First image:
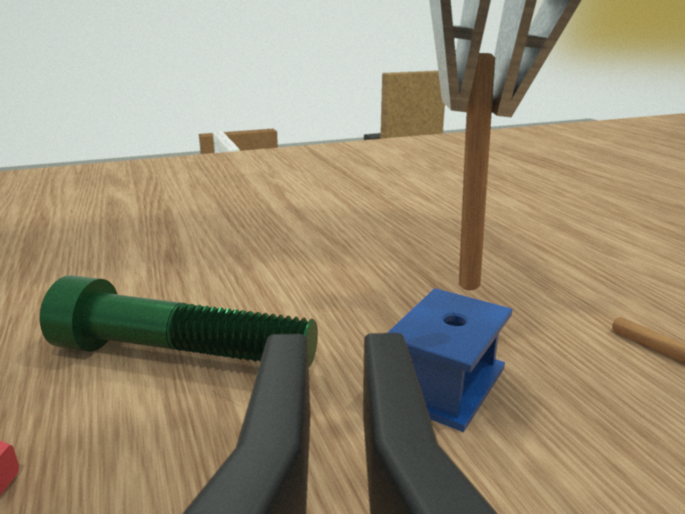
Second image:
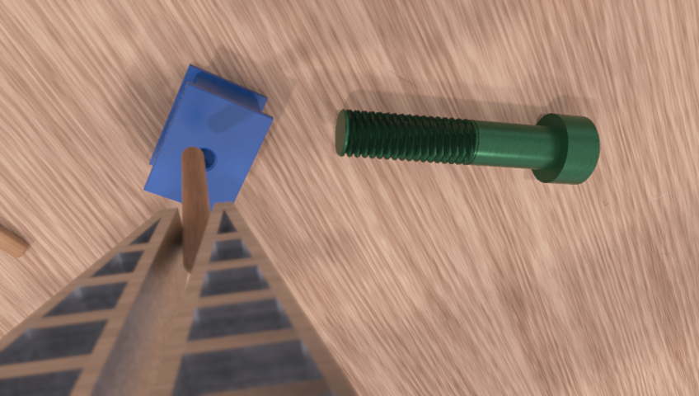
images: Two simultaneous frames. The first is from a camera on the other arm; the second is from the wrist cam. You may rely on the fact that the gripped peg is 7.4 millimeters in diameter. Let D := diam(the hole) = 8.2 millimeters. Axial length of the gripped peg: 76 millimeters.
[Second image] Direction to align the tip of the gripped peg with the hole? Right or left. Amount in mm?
right, 4 mm
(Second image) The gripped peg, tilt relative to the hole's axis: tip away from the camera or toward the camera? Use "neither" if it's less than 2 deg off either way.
away
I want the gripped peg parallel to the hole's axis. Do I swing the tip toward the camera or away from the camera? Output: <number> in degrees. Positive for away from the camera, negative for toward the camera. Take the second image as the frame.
-4
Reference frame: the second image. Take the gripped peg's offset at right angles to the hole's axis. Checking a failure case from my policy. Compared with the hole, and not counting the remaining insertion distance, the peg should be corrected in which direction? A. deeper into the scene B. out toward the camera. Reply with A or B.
A
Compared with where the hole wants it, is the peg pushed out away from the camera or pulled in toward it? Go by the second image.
Pulled in
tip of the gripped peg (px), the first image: (469, 286)
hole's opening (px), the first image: (455, 319)
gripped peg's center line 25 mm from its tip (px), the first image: (473, 219)
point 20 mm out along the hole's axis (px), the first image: (459, 271)
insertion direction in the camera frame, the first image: [0.00, 0.91, 0.41]
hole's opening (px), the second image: (203, 159)
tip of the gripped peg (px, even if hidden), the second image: (192, 156)
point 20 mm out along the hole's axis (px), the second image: (203, 182)
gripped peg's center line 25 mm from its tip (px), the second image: (194, 182)
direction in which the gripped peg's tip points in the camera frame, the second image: [-0.25, -0.38, 0.89]
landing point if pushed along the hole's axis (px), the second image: (193, 136)
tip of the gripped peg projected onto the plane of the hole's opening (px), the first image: (464, 332)
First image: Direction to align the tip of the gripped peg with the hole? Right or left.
left
